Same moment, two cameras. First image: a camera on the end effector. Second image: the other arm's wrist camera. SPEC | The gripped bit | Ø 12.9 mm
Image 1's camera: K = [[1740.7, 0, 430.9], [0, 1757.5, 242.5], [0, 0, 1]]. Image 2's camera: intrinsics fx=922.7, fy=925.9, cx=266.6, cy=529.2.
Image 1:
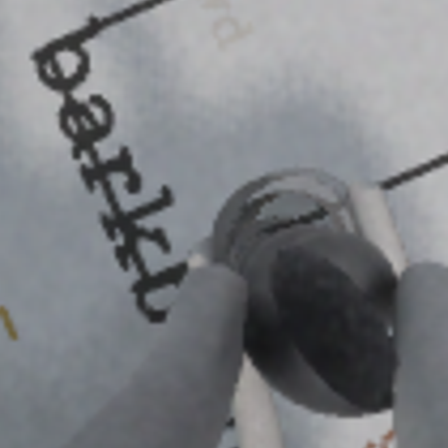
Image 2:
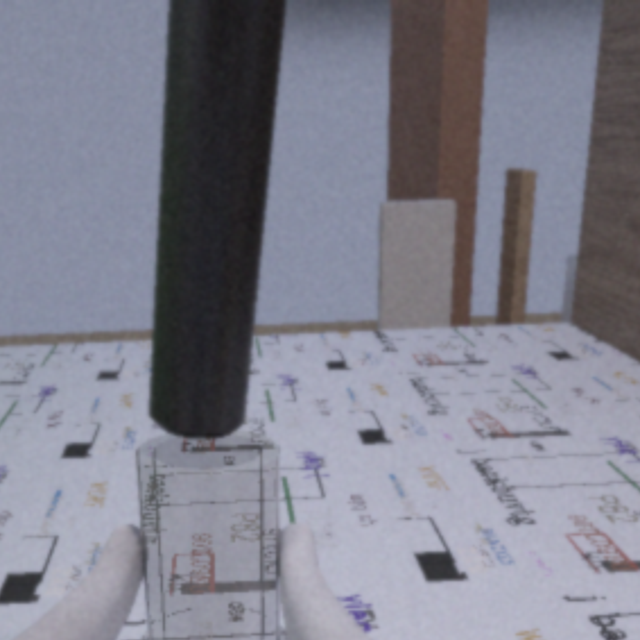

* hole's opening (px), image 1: (283, 247)
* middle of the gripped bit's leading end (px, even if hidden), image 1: (276, 265)
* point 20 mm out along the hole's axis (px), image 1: (270, 252)
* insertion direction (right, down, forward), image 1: [0.00, -0.02, 1.00]
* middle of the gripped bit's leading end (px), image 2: (196, 425)
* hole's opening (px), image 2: (207, 450)
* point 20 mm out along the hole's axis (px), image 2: (202, 301)
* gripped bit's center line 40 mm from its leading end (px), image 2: (220, 94)
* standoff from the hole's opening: 4.2 mm
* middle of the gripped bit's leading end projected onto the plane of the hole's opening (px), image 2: (197, 454)
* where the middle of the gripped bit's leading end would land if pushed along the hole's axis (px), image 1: (279, 264)

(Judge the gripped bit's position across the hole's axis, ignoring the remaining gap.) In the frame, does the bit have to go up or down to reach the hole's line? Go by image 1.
It has to go up in the frame.

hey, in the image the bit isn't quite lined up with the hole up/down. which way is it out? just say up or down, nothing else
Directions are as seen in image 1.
down

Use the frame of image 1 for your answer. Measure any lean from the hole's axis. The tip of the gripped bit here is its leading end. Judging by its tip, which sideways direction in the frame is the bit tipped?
Left

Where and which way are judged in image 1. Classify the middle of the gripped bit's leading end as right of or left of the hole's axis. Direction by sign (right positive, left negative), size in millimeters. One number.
-0.5

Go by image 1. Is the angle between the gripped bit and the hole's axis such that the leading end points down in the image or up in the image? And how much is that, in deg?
0.0°

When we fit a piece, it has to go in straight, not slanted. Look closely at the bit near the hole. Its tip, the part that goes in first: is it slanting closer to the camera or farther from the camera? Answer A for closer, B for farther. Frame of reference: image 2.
B

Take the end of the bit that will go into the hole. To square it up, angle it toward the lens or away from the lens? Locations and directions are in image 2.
Toward the lens
